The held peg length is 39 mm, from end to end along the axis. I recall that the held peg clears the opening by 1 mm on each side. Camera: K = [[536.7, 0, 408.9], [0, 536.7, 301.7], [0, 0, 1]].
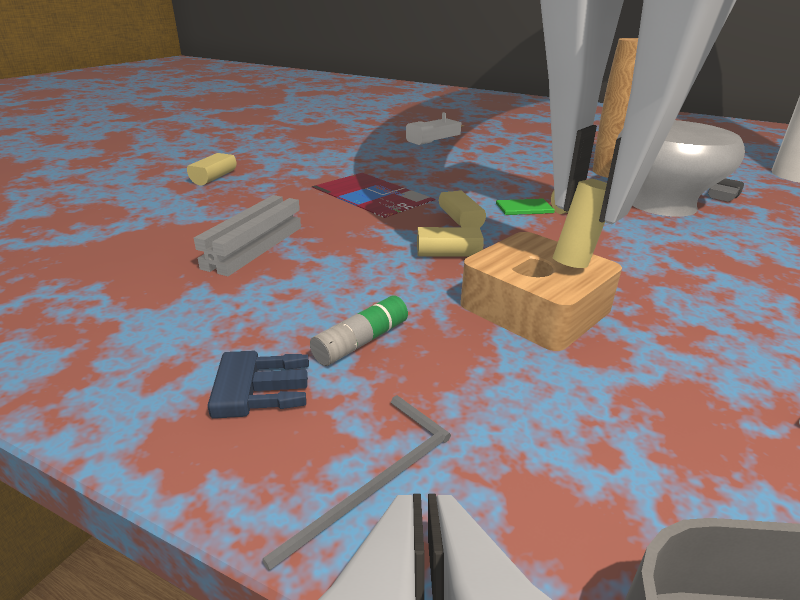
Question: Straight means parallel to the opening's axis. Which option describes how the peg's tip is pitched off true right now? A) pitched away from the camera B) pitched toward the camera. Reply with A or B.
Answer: B
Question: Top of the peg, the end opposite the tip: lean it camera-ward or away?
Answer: Camera-ward
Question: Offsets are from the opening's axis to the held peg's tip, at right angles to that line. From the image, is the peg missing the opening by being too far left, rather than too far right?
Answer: No
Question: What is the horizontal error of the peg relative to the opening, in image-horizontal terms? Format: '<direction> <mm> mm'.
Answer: right 17.0 mm
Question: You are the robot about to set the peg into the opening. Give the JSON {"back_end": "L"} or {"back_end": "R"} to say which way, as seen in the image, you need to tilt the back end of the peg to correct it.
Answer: {"back_end": "L"}
